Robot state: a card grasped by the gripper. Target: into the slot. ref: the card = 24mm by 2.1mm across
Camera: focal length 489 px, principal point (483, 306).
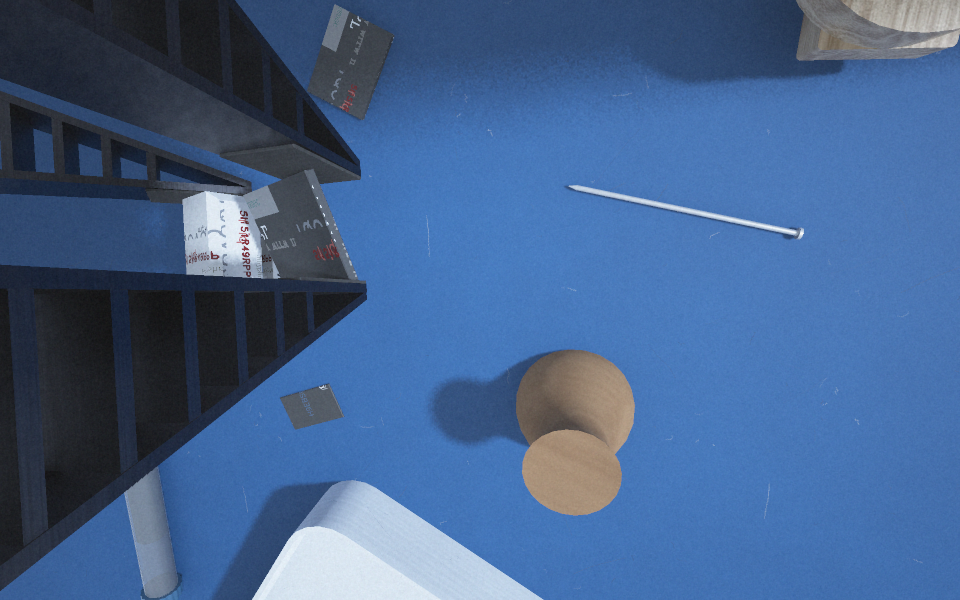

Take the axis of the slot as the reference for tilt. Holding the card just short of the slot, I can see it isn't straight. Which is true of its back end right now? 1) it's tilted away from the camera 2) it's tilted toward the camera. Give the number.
2
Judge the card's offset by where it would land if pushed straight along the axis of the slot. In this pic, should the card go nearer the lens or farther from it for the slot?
Farther
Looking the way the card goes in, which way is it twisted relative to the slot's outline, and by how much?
Counterclockwise, 23°
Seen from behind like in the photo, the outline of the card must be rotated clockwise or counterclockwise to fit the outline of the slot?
clockwise
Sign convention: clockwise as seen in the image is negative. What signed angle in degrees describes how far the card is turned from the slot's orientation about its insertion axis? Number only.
23
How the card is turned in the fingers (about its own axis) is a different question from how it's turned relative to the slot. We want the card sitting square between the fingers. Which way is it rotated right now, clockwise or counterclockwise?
Right now it's rotated counterclockwise, by 23°.
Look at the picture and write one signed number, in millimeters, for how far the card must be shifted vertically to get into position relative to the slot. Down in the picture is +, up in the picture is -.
+9.8 mm
